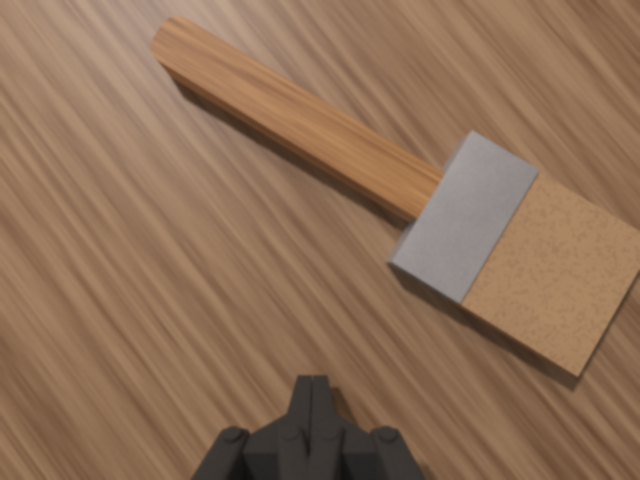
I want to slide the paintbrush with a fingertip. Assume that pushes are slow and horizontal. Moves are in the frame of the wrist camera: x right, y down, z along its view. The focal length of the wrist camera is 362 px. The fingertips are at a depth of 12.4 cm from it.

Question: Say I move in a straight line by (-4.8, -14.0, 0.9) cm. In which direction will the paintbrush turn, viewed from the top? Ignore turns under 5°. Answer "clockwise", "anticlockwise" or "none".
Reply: clockwise

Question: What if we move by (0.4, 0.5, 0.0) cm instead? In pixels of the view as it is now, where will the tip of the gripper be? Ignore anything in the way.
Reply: (325, 407)

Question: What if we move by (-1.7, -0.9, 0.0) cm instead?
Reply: (264, 366)
